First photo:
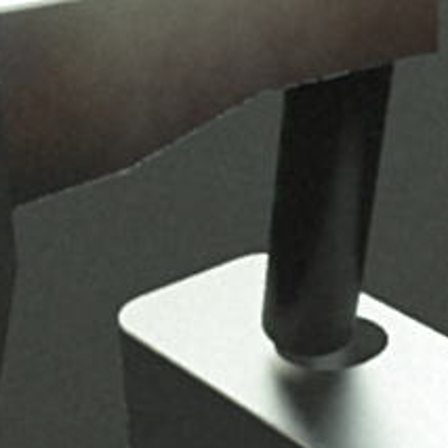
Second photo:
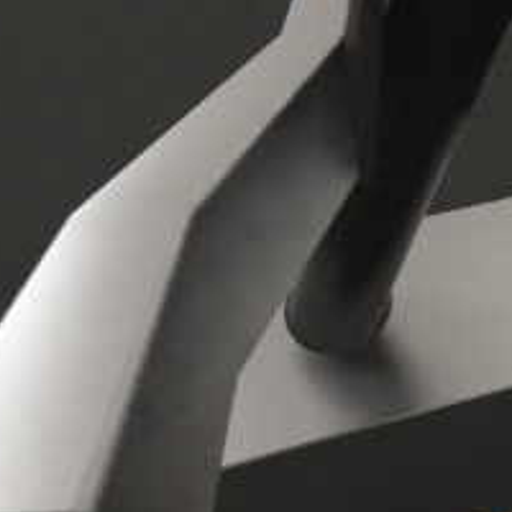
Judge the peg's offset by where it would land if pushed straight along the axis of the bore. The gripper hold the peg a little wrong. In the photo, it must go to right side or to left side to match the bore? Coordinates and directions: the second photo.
Right side
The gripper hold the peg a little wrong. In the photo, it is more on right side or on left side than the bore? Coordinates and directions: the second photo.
Left side
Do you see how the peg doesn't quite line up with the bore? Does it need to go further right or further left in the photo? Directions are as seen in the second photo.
It needs to go further right.
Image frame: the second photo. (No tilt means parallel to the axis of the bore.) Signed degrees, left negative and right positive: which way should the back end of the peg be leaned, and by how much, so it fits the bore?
-17°
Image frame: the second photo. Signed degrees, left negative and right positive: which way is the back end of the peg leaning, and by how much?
+17°
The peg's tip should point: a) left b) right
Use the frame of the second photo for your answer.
b
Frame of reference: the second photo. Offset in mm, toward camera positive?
4.2 mm
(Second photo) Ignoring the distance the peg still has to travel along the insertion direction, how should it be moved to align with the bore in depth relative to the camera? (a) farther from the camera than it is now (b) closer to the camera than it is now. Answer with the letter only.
a
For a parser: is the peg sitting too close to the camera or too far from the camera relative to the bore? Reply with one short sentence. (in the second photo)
It is too close to the camera.
